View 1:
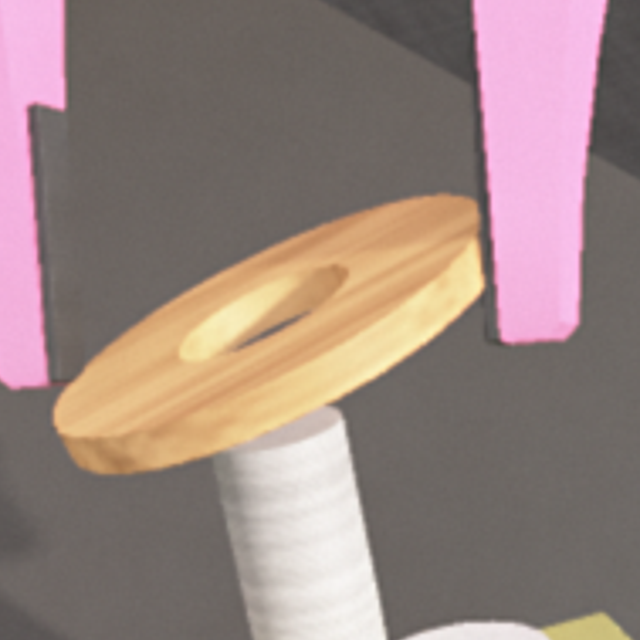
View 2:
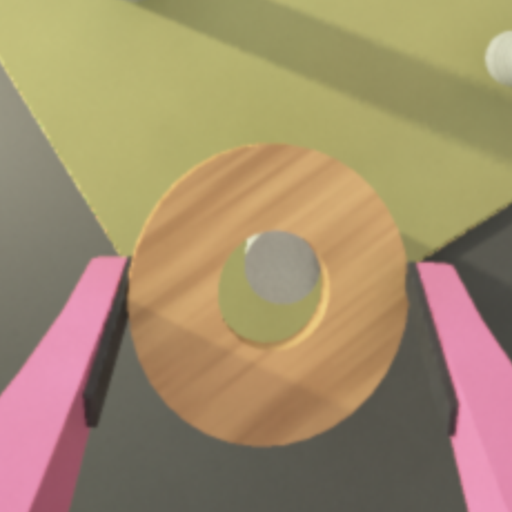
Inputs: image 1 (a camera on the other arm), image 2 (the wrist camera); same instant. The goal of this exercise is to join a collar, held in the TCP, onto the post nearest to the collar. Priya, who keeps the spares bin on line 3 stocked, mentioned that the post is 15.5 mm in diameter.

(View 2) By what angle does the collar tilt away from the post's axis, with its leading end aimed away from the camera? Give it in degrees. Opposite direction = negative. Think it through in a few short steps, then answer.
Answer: Leading end at (269, 283)
10 mm back along its center line: (281, 297)
If it were straight, that would be at (268, 304)
The difference has a component of 6.6 px closer to the camera
At about 5.76 px/mm, that's 6.6 / 5.76 = 1.1 mm
Its tail end leans asin(1.1 / 10) = 6° that way, so its leading end points farther from the camera
Final answer: 6

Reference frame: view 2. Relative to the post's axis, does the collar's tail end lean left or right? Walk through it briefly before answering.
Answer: Leading end at (269, 283)
10 mm back along its center line: (281, 297)
If it were straight, that would be at (268, 304)
The difference has a component of 12.4 px right
At about 5.69 px/mm, that's 12.4 / 5.69 = 2.2 mm
Its tail end leans asin(2.2 / 10) = 13° that way, so its leading end points left
Final answer: right

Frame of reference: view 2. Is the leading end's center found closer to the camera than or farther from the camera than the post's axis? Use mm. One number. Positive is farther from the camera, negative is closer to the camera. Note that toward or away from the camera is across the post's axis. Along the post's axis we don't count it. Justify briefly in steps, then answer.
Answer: View 2: leading end at (269, 283), post at (282, 265)
View 1: leading end at (281, 349), post at (275, 428)
Let g be the gap along the axis, d the offset away from view 2's camera, and s the offset to the right in view 2
s ≈ -2.7 mm
In view 2 it looks 3.1 mm out along the axis: 0.32 g + 0.95 d + 0.03 s = 3.1
In view 1 it looks 8.4 mm out along the axis: 0.96 g + 0.26 d + 0.12 s = 8.4
Solving: g = 9.0 mm, d = 0.3 mm
Final answer: 0.3

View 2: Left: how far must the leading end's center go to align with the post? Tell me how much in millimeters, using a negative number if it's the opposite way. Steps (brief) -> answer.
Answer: Leading end at (269, 283), post at (282, 265)
Gap along the axis ≈ 9.0 mm
Pushed straight on, it lands at (269, 267)
Its miss has a component of 13.1 px left
Scale that way ≈ 4.9 px/mm
Offset = 13.1 / 4.9 = 2.7 mm
Final answer: -2.7

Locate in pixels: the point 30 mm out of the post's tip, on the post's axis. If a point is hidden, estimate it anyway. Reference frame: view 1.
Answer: (219, 166)

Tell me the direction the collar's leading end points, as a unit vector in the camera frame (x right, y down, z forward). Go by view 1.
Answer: [0.43, 0.80, 0.41]

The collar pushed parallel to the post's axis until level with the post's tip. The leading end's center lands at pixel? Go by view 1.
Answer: (297, 425)
